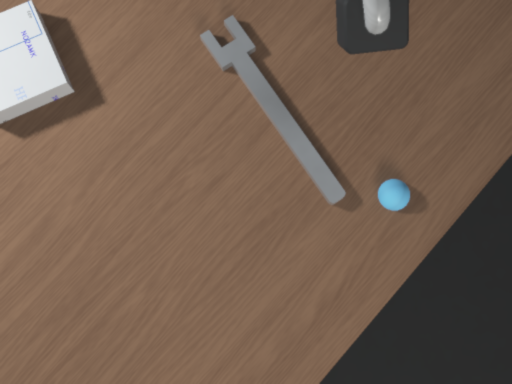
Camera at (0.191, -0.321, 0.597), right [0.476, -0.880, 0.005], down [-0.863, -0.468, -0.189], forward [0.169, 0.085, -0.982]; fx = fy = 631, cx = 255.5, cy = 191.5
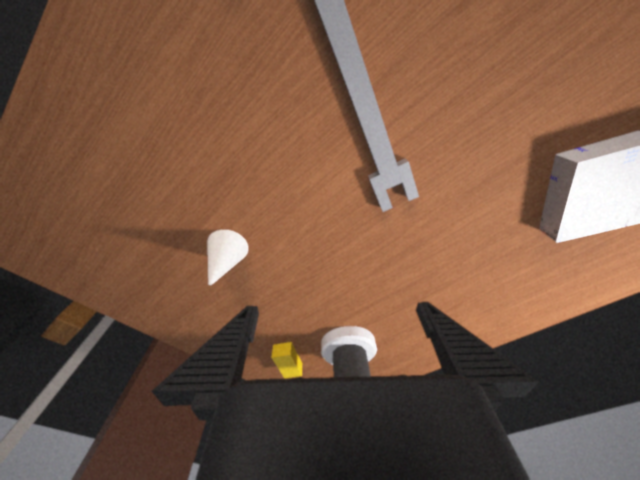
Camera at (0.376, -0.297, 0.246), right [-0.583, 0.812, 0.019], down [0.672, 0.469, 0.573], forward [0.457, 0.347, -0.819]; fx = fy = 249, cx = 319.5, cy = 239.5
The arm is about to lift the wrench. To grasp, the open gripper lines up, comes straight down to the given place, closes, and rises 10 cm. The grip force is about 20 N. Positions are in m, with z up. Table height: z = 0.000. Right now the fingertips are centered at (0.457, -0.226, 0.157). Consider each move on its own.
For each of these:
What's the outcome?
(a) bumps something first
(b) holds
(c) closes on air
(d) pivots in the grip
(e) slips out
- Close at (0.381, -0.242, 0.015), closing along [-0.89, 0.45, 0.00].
c
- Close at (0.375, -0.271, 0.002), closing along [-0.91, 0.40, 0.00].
b
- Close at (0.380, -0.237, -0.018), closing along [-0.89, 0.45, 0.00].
a
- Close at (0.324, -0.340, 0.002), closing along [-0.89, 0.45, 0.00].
d
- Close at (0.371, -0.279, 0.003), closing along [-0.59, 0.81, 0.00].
d
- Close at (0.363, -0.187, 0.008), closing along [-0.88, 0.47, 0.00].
a
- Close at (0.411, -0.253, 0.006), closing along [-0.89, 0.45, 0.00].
a
